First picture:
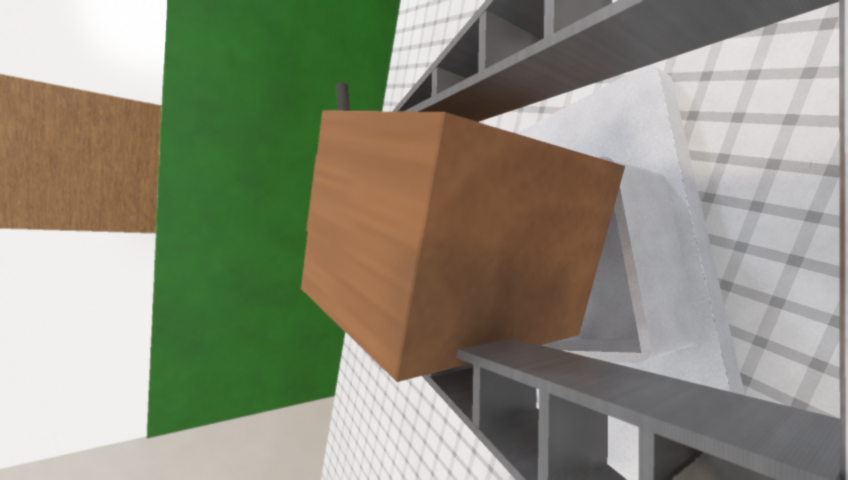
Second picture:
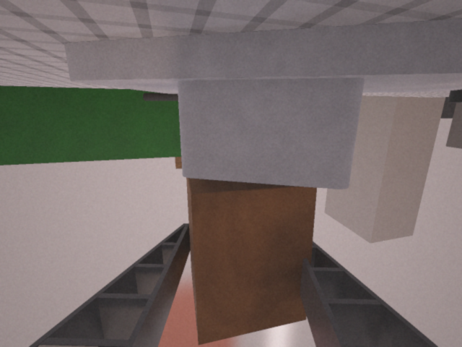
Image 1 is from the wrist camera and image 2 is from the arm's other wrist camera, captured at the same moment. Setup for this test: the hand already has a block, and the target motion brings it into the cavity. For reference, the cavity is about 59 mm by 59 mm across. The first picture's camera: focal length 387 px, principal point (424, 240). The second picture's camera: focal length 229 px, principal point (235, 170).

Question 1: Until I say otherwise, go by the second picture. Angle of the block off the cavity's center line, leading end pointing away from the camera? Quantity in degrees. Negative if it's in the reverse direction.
2
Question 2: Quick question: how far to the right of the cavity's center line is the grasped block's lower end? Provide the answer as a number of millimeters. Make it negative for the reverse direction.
-12.8
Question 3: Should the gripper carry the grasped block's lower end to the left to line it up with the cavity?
no
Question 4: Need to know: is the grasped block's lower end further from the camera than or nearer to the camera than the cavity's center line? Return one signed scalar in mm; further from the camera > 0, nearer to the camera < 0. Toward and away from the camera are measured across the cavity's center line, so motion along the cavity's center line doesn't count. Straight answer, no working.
0.6
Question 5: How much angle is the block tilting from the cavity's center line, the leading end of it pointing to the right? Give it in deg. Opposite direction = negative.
-1
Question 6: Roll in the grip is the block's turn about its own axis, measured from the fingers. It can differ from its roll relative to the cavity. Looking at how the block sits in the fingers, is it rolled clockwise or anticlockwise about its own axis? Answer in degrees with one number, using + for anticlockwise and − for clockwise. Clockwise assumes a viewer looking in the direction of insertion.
-15
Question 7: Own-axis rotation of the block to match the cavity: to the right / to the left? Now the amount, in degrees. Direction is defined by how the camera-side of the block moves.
left, 26°
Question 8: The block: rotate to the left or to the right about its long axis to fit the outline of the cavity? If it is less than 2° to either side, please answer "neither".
left
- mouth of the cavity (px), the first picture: (543, 267)
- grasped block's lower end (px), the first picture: (530, 232)
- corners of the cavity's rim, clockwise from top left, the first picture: (477, 211), (605, 163), (641, 352), (495, 348)
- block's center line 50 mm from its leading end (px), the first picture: (422, 227)
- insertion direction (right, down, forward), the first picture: [0.80, 0.03, 0.60]
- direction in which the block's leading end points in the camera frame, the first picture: [0.78, 0.02, 0.63]
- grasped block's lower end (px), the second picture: (240, 173)
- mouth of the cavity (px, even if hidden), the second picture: (266, 163)
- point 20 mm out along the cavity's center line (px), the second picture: (264, 200)
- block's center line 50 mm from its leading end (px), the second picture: (240, 258)
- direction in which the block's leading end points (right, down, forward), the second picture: [0.00, -0.97, -0.23]
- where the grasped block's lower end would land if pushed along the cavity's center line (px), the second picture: (241, 162)
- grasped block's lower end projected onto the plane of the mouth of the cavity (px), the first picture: (540, 233)
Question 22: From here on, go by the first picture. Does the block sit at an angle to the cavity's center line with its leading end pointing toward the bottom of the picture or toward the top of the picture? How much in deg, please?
up, 1°
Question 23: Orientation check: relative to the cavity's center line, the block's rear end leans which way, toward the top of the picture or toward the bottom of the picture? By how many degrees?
down, 1°
